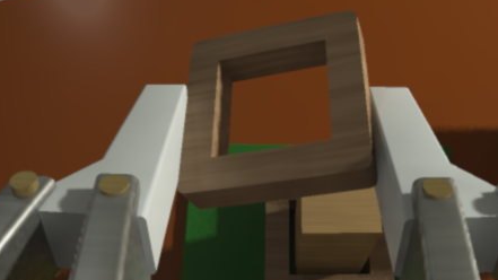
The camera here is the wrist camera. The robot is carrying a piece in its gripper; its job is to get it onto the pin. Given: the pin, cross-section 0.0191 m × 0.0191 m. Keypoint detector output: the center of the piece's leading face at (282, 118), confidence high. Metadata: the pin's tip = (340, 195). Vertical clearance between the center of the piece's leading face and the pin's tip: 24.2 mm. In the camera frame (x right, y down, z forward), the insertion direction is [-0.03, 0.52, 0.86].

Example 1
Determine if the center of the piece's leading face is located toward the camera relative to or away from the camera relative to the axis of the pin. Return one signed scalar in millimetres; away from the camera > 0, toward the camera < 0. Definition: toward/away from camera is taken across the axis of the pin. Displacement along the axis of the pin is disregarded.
4.8
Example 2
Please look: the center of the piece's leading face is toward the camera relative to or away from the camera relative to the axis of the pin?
Away
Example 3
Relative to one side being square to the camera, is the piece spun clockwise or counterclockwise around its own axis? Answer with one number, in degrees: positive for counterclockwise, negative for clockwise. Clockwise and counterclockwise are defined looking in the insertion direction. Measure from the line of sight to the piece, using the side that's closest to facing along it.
-24.5
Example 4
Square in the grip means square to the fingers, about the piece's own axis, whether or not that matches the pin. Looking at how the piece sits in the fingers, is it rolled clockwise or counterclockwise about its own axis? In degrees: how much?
0.5° counterclockwise
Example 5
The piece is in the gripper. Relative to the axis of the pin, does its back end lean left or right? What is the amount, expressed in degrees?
17.7° left
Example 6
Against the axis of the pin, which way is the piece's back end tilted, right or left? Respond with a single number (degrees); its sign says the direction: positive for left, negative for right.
17.7
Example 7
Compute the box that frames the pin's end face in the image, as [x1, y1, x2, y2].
[300, 160, 382, 232]
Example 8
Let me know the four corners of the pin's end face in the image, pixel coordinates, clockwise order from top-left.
(300, 160), (376, 160), (382, 232), (301, 232)
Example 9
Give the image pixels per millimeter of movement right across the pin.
4.1
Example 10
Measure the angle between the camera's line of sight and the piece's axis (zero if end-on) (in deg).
35.9
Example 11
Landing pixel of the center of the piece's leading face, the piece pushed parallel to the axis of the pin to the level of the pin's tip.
(280, 169)
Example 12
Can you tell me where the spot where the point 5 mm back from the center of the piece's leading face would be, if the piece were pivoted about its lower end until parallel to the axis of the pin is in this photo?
(282, 105)
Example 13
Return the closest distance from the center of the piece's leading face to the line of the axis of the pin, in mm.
16.1
